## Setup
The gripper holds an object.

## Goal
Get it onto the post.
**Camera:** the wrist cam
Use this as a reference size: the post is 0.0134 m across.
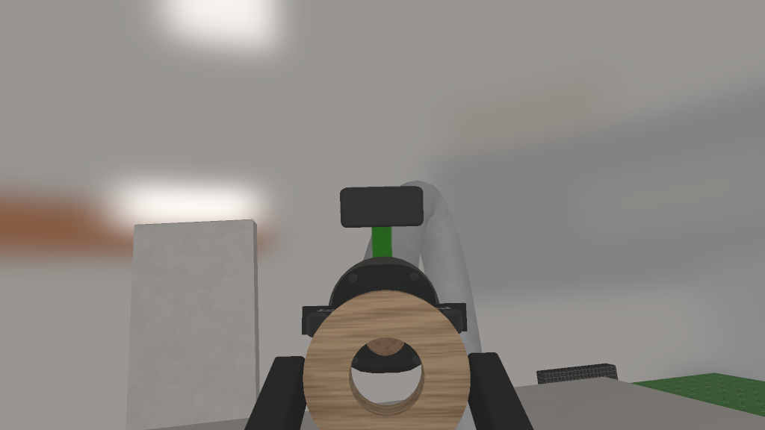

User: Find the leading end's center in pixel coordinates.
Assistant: (386, 368)
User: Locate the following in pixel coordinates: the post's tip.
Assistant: (385, 333)
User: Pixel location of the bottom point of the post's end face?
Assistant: (385, 355)
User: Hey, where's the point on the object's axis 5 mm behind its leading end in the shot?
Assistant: (386, 373)
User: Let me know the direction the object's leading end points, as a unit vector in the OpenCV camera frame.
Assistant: [0.00, 0.13, 0.99]
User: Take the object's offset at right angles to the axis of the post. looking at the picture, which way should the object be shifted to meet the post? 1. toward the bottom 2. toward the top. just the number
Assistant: 2
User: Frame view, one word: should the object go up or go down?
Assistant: up
